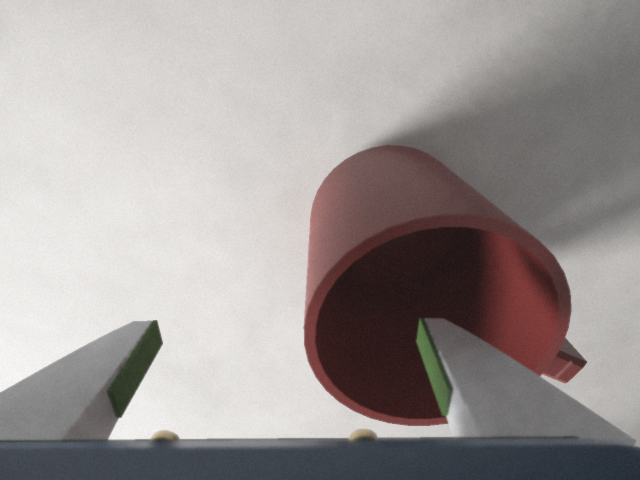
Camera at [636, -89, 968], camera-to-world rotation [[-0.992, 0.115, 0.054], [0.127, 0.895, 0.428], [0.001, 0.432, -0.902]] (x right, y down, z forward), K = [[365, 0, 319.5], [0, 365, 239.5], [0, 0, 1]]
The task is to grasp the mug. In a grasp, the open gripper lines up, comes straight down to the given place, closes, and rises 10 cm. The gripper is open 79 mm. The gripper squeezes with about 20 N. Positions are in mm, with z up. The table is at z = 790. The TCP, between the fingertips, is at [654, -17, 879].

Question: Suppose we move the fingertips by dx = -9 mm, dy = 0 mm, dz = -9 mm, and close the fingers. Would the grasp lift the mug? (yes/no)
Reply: yes

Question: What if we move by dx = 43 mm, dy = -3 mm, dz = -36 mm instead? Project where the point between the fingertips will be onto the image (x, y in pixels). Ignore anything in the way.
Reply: [187, 276]

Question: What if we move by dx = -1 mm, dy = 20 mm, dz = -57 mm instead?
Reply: [306, 283]

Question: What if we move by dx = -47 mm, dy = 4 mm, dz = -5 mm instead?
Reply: [439, 316]

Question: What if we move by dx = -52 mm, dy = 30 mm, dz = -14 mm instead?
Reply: [444, 355]

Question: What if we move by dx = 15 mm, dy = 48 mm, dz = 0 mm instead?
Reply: [269, 438]

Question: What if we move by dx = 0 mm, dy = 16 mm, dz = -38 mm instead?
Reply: [302, 300]

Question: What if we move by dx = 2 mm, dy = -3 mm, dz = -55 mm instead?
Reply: [293, 244]

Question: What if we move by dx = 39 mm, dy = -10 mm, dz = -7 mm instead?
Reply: [164, 302]
